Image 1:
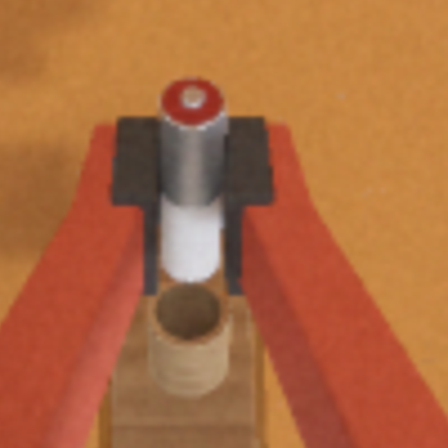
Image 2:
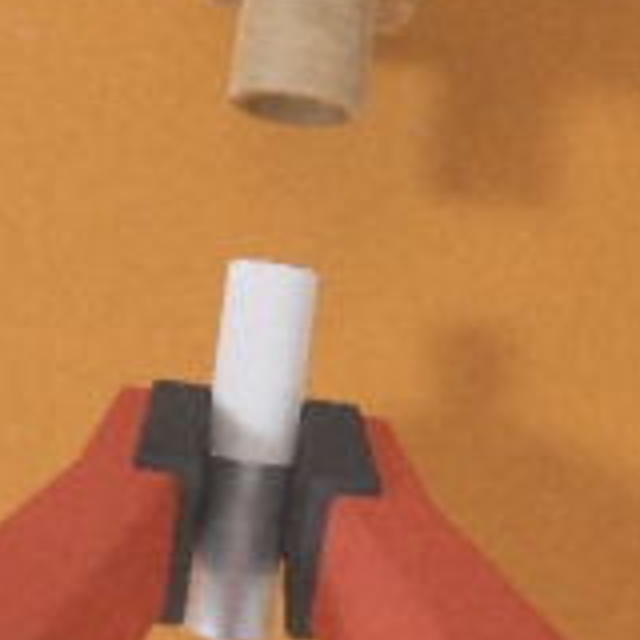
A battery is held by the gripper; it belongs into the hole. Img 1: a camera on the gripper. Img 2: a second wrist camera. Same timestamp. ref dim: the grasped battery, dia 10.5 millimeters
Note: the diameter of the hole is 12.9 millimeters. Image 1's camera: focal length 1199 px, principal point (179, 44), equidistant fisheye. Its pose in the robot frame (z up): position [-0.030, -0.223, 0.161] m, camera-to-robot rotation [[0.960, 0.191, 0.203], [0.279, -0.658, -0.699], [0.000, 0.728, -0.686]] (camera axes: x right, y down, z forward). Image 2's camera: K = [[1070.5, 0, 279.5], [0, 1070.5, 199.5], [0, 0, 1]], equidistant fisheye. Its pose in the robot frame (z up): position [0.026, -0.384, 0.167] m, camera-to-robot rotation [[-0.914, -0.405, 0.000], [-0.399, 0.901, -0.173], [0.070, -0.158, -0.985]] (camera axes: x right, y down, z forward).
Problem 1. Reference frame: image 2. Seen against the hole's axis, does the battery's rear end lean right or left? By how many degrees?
0°
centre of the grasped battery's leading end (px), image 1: (190, 258)
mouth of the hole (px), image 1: (188, 311)
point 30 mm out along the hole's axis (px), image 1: (189, 223)
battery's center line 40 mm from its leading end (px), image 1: (192, 117)
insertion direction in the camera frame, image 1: [0.00, 0.69, 0.73]
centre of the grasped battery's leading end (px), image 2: (274, 266)
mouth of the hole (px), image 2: (296, 111)
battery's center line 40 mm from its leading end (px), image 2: (230, 600)
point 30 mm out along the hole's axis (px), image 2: (263, 359)
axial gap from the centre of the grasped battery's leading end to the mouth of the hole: 19.0 mm
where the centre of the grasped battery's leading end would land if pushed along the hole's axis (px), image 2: (294, 111)
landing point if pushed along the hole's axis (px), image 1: (189, 311)
